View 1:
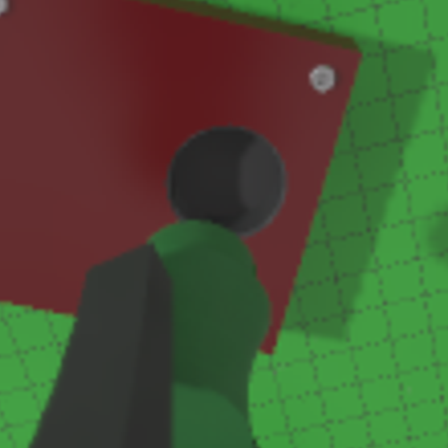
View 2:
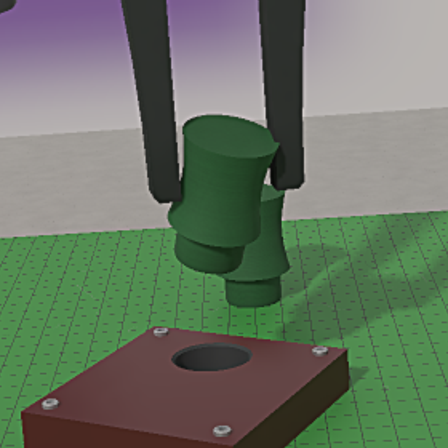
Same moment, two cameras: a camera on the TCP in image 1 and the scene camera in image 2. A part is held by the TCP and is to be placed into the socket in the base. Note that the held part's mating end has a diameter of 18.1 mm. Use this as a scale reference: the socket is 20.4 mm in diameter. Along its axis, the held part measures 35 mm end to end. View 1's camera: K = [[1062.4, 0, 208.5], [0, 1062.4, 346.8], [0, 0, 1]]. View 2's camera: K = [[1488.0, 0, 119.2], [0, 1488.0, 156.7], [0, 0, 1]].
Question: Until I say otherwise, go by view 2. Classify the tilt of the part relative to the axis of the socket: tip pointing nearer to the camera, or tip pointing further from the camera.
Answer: Further
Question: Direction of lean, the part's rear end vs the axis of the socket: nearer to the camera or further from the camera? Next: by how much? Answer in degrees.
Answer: 13° nearer
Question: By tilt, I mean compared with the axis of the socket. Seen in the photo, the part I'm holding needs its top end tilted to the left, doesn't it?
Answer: Yes
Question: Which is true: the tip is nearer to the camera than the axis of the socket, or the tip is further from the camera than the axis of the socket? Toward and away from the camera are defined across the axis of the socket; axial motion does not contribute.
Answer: Nearer
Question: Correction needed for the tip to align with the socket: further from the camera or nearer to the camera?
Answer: Further
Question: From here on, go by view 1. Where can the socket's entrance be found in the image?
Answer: (226, 184)
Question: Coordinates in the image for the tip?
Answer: (199, 264)
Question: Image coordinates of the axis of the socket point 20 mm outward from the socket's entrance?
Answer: (230, 226)
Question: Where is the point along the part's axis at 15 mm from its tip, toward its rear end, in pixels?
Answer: (184, 330)
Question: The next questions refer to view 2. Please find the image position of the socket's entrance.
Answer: (211, 356)
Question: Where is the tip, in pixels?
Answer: (207, 257)
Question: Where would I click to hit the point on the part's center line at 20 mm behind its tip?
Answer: (220, 189)
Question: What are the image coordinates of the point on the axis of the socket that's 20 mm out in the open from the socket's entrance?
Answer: (206, 285)
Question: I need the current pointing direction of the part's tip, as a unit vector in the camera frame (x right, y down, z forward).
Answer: [-0.14, 0.89, 0.44]
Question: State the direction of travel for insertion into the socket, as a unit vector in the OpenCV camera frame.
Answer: [0.08, 0.97, 0.22]
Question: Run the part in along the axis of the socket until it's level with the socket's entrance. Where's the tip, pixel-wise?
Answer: (215, 364)
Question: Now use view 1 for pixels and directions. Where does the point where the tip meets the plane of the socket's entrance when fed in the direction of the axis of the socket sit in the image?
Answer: (197, 197)
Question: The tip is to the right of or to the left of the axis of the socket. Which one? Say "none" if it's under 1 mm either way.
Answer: Left
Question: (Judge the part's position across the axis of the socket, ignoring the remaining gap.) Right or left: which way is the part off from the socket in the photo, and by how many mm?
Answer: Left, 5 mm
